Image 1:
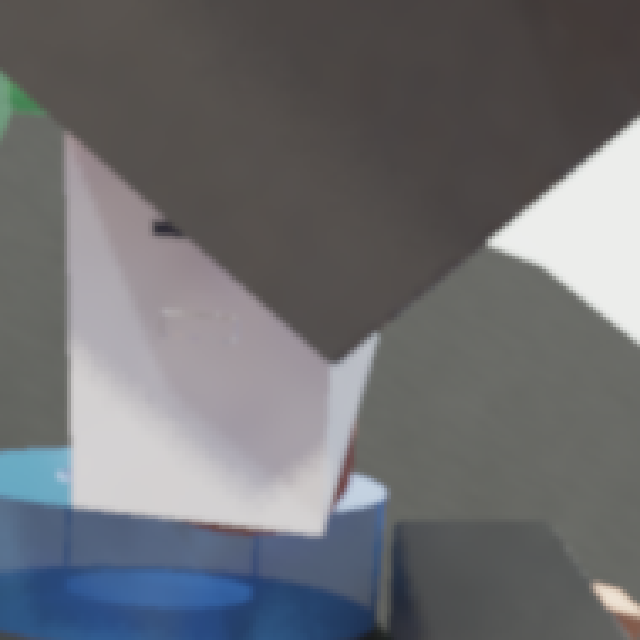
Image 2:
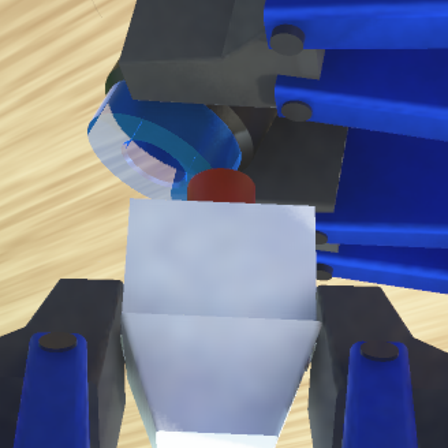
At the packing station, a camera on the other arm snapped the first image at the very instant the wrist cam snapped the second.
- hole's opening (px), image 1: [165, 479]
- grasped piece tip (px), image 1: [246, 480]
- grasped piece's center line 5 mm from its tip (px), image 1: [249, 395]
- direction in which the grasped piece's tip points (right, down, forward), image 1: [0.00, 0.81, 0.59]
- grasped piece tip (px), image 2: [221, 185]
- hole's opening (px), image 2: [154, 164]
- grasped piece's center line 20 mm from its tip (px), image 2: [218, 299]
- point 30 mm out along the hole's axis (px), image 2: [68, 312]
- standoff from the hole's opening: 2 mm
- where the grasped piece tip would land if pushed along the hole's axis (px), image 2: [227, 174]
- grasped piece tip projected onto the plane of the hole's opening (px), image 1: [244, 522]
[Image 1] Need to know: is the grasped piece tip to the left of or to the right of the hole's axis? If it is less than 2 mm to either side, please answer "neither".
right
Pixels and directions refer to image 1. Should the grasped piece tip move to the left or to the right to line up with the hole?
left
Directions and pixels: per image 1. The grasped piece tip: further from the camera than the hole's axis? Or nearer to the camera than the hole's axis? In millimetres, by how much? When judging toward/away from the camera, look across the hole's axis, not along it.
14 mm nearer
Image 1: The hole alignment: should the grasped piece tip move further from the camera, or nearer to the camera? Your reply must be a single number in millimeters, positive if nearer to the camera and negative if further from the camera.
-14
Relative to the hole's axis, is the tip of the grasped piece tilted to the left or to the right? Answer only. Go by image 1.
right
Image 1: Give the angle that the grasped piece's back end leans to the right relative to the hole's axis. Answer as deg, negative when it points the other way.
-2
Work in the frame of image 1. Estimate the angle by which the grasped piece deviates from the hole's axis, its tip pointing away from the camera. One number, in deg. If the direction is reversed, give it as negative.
24
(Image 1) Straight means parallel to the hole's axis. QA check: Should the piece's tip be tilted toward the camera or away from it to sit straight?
The tip should be tilted 24° toward the camera.
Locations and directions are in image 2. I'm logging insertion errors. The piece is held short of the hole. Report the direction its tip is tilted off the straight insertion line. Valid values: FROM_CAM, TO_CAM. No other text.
FROM_CAM
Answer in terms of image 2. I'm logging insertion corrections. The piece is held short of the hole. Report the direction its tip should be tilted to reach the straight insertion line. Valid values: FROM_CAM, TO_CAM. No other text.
TO_CAM
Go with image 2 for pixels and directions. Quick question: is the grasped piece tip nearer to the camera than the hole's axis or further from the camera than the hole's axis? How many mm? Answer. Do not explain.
10 mm nearer
